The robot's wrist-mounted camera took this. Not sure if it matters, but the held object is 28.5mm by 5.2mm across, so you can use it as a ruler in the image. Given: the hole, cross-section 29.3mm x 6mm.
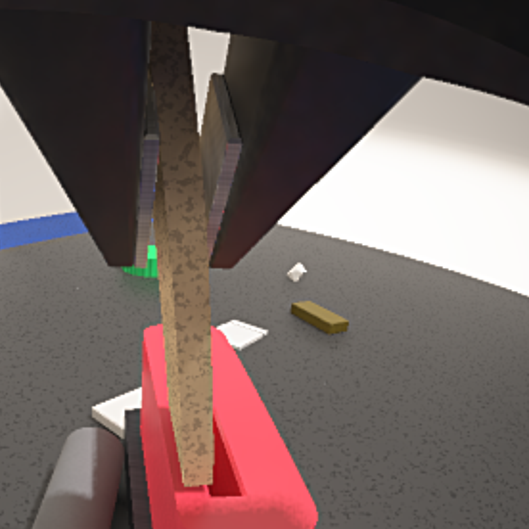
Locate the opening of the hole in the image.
(211, 446)
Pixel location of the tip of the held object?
(188, 438)
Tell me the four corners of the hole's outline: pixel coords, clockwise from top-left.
(186, 408), (212, 408), (242, 493), (210, 495)
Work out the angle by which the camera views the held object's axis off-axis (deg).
53°
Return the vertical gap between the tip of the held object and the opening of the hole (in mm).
1.9 mm
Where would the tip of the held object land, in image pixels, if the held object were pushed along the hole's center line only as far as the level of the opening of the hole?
(187, 446)
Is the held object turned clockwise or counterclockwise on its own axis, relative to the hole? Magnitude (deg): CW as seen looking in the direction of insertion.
Clockwise, 1°
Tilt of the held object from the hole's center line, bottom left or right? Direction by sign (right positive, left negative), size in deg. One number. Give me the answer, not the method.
6
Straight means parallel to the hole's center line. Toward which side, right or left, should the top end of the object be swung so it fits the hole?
right
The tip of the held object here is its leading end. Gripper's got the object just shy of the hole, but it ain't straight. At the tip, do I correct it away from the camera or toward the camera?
Toward
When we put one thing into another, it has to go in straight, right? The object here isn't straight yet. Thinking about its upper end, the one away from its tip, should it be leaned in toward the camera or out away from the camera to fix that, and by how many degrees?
Out away from the camera, 3 degrees.
